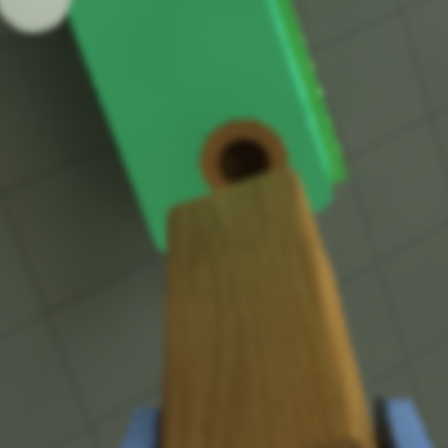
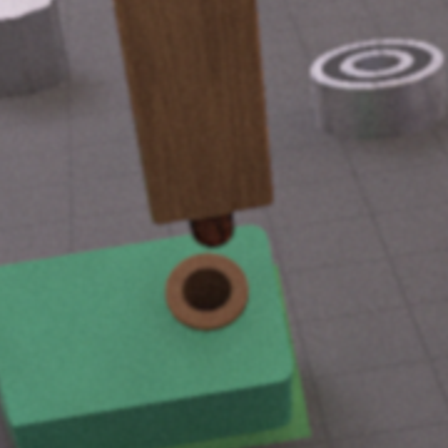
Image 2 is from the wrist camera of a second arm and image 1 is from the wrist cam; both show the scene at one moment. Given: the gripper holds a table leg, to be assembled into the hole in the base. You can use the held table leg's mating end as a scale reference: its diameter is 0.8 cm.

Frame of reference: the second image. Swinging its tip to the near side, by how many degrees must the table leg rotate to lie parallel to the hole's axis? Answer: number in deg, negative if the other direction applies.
-3

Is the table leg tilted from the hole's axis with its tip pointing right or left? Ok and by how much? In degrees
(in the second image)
right, 1°

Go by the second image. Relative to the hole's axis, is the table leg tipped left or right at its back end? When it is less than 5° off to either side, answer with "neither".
neither
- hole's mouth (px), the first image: (244, 163)
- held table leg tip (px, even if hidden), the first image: (246, 211)
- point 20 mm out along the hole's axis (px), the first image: (243, 199)
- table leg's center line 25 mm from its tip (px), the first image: (252, 263)
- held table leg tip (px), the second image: (212, 230)
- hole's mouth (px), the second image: (206, 289)
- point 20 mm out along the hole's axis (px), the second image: (200, 231)
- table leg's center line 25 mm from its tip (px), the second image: (200, 137)
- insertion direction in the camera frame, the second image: [0.02, 0.30, 0.95]
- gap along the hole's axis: 19.8 mm
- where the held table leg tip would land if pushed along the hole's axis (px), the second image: (218, 288)
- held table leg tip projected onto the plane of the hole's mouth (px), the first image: (246, 174)

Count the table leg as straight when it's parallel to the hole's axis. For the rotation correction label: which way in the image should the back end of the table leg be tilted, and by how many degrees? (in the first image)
Left, 2°

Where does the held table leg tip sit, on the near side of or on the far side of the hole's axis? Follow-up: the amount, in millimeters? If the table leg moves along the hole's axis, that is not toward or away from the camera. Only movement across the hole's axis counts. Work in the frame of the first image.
far side, 2.0 mm

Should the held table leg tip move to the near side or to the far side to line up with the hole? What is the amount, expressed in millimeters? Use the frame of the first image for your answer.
near side, 2.0 mm
